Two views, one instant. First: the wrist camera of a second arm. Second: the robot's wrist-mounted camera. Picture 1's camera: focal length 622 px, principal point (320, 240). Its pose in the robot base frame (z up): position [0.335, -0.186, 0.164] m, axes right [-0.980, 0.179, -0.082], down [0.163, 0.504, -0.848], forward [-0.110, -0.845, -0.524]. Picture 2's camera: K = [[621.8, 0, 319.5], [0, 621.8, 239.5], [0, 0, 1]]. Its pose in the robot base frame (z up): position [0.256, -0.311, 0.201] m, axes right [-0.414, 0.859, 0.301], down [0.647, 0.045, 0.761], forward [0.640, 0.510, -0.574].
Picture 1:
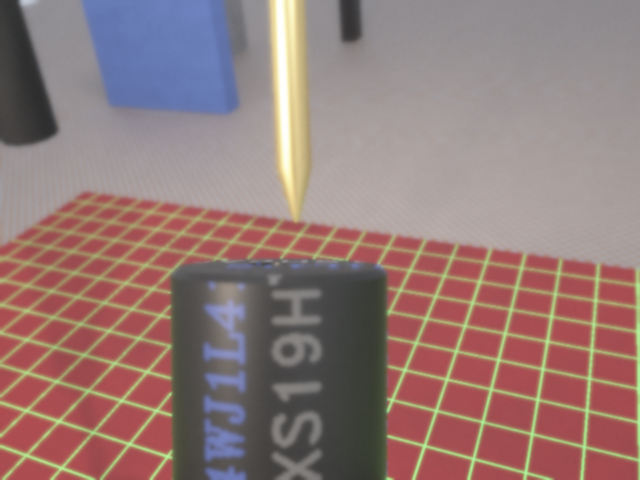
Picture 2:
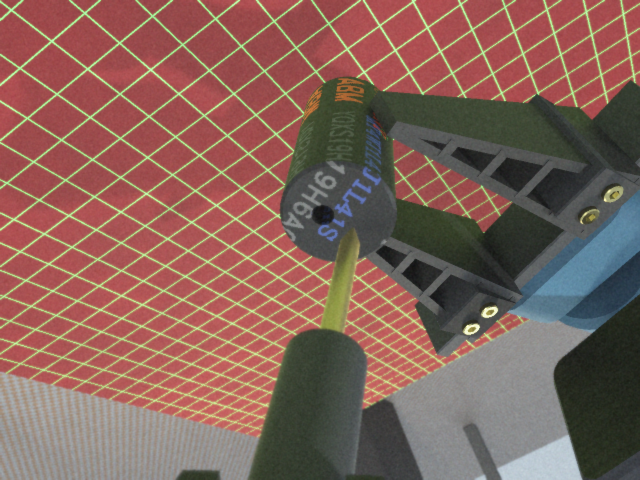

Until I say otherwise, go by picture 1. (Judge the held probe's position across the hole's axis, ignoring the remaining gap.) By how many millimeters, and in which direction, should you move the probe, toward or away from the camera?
5.4 mm away from the camera
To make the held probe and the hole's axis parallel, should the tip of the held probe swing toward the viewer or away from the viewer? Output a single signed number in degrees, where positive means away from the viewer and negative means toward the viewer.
+4
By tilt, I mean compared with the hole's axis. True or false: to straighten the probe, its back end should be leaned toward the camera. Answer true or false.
true
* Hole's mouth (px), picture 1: (268, 263)
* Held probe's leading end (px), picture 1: (296, 222)
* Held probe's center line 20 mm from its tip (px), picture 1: (288, 36)
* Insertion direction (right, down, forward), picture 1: [0.00, 1.00, 0.04]
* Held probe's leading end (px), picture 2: (353, 228)
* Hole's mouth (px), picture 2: (322, 215)
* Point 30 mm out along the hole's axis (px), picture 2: (309, 308)
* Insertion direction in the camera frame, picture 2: [0.08, -0.54, 0.84]
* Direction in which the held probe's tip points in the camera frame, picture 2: [0.15, -0.53, 0.83]
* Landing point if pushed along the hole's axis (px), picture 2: (353, 215)
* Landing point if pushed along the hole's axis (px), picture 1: (296, 267)
